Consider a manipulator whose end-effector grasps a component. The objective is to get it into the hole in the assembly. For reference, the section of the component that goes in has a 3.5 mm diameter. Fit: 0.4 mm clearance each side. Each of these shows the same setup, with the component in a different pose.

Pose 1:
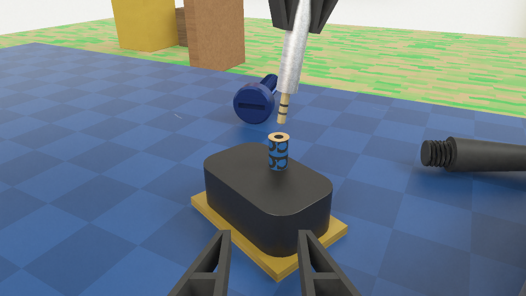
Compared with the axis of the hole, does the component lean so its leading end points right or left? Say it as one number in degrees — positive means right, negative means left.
-9
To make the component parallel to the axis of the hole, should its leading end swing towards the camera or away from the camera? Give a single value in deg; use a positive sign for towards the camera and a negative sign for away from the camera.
-5
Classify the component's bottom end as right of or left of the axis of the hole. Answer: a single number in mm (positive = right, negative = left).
1
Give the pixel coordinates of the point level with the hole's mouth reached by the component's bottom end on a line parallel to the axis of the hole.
[280, 144]

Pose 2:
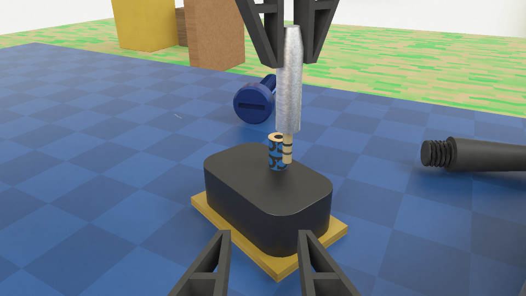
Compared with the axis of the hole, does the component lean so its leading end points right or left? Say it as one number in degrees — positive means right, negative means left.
0
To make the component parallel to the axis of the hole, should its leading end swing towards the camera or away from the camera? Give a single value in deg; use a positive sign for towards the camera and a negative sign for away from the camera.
1
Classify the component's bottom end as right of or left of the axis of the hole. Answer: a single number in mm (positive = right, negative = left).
4
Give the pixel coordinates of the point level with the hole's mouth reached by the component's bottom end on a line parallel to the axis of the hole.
[286, 170]

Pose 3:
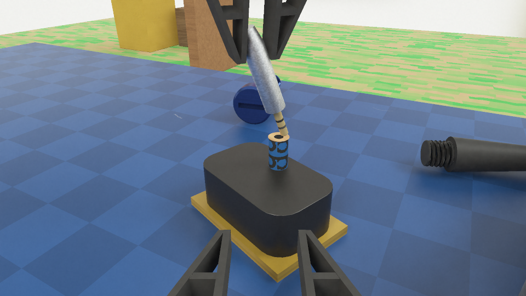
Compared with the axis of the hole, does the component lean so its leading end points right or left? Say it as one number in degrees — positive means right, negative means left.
18
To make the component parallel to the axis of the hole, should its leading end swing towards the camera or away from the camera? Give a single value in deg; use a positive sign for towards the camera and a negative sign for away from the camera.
10
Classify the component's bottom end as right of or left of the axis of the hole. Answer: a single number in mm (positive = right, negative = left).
3
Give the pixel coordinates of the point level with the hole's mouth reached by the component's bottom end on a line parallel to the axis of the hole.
[284, 139]

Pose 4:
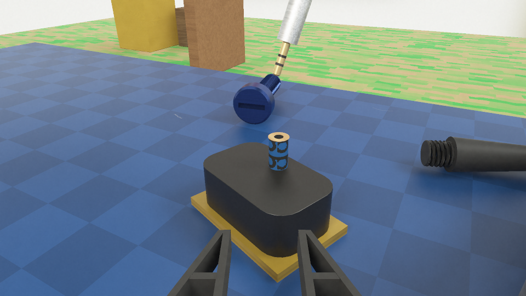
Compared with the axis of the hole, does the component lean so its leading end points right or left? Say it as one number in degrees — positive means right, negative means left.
-18
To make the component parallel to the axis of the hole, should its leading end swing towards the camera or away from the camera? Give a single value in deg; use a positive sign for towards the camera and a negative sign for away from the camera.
-11
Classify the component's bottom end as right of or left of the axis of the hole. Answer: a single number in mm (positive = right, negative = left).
-2
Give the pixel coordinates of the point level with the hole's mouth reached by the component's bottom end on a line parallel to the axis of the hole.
[275, 135]

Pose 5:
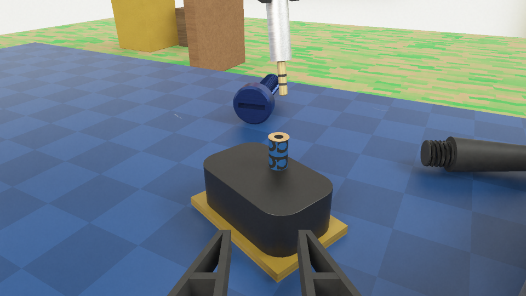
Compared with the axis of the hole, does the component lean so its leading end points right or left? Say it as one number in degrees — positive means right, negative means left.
5
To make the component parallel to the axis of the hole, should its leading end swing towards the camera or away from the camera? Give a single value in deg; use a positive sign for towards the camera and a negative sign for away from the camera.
-12
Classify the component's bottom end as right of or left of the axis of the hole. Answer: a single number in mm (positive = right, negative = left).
2
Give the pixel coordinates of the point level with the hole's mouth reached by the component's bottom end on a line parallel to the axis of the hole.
[282, 140]

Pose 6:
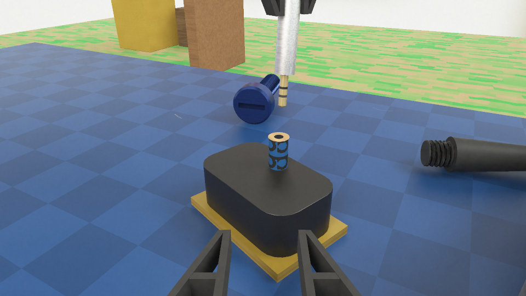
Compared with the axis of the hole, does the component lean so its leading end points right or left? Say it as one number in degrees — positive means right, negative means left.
-3
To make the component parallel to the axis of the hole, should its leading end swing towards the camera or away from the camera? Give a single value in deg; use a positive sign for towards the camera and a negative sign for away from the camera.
-8
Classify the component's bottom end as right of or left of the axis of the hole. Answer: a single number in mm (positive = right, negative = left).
1
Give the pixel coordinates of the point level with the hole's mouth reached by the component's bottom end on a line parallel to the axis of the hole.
[281, 136]

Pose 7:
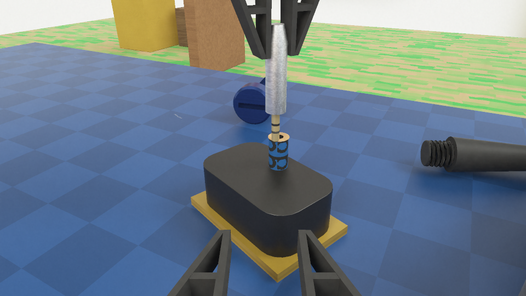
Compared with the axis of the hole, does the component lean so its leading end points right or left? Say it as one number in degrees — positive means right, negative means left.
0
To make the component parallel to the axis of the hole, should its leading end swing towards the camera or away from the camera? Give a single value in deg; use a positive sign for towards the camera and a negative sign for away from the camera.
0
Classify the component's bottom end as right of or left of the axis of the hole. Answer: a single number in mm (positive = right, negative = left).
-1
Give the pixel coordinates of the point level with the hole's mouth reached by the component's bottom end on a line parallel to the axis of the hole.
[275, 141]

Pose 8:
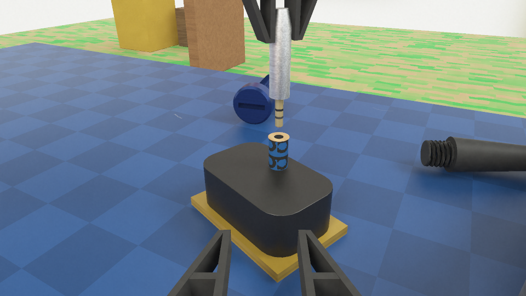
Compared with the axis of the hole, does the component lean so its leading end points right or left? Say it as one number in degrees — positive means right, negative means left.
0
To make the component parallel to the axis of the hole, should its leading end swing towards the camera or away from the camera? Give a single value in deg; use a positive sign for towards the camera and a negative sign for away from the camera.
0
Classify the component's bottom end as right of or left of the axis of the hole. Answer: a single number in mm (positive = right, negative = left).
0
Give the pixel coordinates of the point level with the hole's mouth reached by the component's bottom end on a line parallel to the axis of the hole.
[278, 136]
